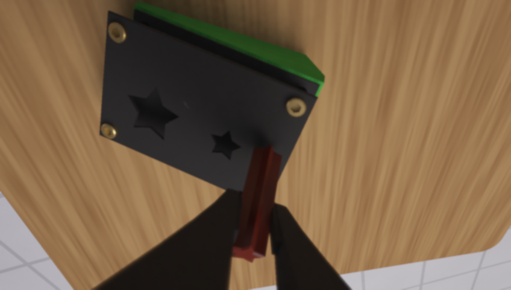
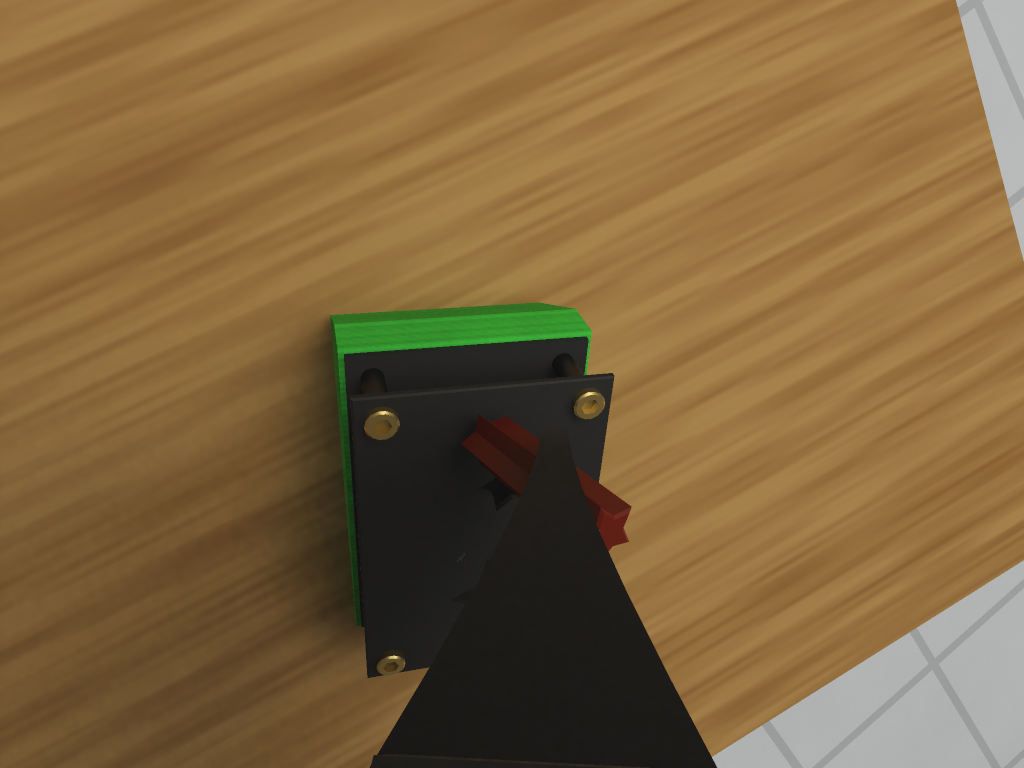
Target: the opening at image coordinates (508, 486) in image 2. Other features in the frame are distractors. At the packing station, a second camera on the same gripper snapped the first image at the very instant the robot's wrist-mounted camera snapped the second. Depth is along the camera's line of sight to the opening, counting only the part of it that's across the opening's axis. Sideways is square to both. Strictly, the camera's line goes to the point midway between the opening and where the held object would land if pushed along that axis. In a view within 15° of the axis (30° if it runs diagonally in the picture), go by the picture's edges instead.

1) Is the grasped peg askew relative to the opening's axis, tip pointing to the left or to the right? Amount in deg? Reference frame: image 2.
left, 19°

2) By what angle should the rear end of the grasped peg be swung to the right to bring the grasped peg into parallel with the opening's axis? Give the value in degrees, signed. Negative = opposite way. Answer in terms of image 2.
-19
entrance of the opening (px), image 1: [224, 145]
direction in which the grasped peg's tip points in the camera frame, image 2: [-0.52, -0.34, 0.78]

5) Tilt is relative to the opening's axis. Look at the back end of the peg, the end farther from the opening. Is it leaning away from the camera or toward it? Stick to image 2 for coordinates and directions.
Toward it

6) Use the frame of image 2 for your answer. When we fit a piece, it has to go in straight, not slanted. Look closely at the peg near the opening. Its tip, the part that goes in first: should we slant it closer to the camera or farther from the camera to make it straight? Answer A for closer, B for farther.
A
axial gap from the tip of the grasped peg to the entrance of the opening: 4 mm
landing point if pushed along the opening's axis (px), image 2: [480, 424]
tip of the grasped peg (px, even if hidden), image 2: [485, 435]
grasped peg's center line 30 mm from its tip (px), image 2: [575, 506]
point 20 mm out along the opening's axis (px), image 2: [533, 550]
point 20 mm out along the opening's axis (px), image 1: [205, 171]
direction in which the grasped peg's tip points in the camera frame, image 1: [0.18, -0.70, 0.69]
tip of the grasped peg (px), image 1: [267, 153]
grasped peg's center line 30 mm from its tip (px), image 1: [251, 225]
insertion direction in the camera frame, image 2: [-0.25, -0.51, 0.82]
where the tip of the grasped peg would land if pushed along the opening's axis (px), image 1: [269, 148]

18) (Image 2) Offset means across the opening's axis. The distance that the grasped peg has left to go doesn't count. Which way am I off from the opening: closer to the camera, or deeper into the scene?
Closer to the camera.

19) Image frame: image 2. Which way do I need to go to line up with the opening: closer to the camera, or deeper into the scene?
Deeper into the scene.

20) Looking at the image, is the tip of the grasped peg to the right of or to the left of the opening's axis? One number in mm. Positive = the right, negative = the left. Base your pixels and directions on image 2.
-1
